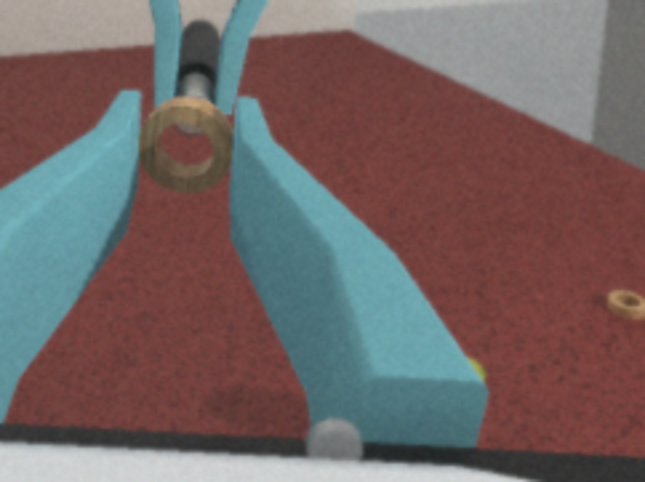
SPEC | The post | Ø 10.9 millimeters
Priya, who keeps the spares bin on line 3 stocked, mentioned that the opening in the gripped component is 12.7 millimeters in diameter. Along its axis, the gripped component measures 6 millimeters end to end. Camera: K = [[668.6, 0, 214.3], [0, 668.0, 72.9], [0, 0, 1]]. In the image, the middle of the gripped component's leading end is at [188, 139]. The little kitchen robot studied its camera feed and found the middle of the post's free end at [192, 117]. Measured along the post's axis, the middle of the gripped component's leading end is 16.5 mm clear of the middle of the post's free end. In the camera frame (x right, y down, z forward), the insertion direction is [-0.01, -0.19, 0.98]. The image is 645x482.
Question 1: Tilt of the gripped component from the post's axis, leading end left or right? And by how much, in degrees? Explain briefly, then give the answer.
Leading end at [188, 139]
10 mm back along its center line: [181, 158]
If it were straight, that would be at [187, 153]
The difference has a component of 5.6 px left
At about 4.83 px/mm, that's 5.6 / 4.83 = 1.2 mm
Its tail end leans asin(1.2 / 10) = 7° that way, so its leading end points right
=> 7° right
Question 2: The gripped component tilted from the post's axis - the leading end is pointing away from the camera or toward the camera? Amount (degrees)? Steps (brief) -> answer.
Leading end at [188, 139]
10 mm back along its center line: [181, 158]
If it were straight, that would be at [187, 153]
The difference has a component of 6.1 px away from the camera
At about 4.62 px/mm, that's 6.1 / 4.62 = 1.3 mm
Its tail end leans asin(1.3 / 10) = 7° that way, so its leading end points toward the camera
=> 7° toward
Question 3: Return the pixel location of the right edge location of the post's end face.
[208, 119]
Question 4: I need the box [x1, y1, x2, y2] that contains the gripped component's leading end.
[144, 96, 234, 180]
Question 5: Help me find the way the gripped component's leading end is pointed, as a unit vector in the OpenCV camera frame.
[0.12, -0.31, 0.94]
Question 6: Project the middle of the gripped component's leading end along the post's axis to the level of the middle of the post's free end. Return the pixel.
[190, 119]
